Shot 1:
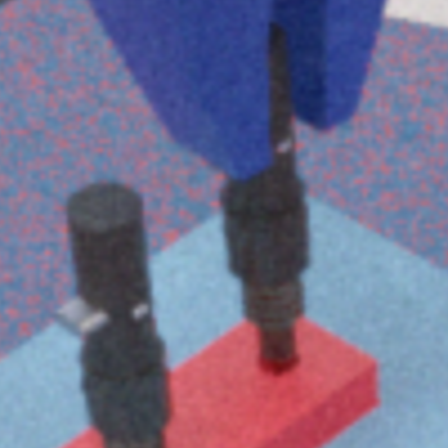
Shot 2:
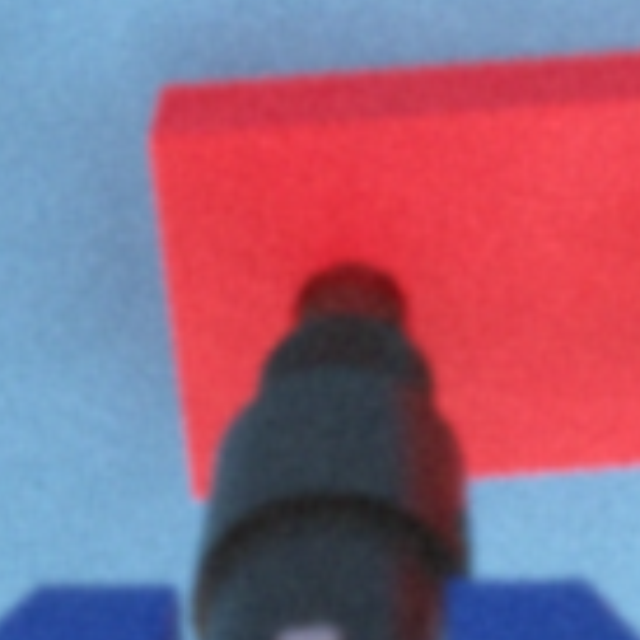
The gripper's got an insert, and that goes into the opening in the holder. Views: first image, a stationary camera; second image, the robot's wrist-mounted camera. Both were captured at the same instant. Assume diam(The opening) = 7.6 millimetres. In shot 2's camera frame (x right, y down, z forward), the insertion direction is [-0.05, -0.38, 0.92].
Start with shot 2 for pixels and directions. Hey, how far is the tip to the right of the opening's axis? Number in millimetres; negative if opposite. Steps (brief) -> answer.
Tip at x=350, y=332, opening at x=351, y=317
Gap along the axis ≈ 2.6 mm
Pushed straight in, it lands at x=351, y=316
Its miss has a component of 0.1 px to the right
Scale that way ≈ 15.35 px/mm
Offset = 0.1 / 15.35 = 0.0 mm
So: 0.0
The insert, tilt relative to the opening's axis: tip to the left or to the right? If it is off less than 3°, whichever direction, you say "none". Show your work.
Tip at x=350, y=332
30 mm back along its center line: x=332, y=582
If it were straight, that would be at x=344, y=560
The difference has a component of 11.2 px to the left
At about 18.69 px/mm, that's 11.2 / 18.69 = 0.6 mm
Its tail end leans asin(0.6 / 30) = 1° that way, so its tip points to the right
So: none
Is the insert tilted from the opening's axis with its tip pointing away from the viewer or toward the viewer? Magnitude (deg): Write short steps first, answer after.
Tip at x=350, y=332
30 mm back along its center line: x=332, y=582
If it were straight, that would be at x=344, y=560
The difference has a component of 22.2 px away from the viewer
At about 16.36 px/mm, that's 22.2 / 16.36 = 1.4 mm
Its tail end leans asin(1.4 / 30) = 3° that way, so its tip points toward the viewer
So: Toward, 3°
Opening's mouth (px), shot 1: x=278, y=360
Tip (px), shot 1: x=277, y=349
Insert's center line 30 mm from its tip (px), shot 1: x=264, y=207
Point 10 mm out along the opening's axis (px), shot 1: x=274, y=316
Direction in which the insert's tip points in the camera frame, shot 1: [0.04, 0.68, 0.73]
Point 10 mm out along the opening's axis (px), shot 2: x=349, y=383
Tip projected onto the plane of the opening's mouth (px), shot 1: x=278, y=360
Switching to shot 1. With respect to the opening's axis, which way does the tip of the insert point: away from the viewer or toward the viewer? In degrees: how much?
Toward, 3°
